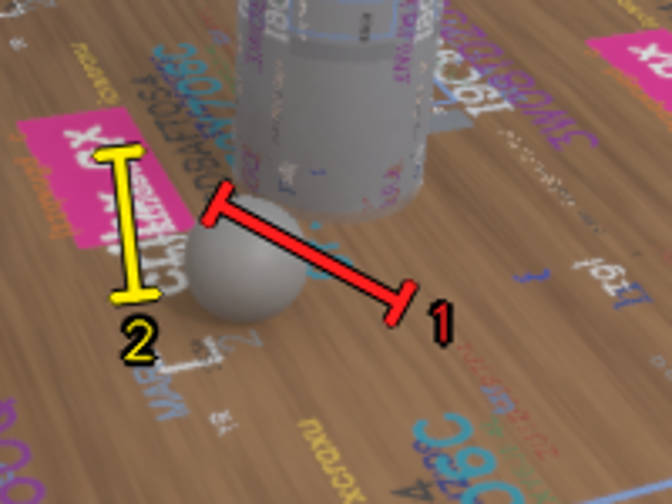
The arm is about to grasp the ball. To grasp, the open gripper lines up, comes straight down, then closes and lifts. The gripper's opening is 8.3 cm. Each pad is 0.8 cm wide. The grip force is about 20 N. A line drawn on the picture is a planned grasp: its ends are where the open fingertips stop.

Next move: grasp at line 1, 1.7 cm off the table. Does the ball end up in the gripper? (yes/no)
no
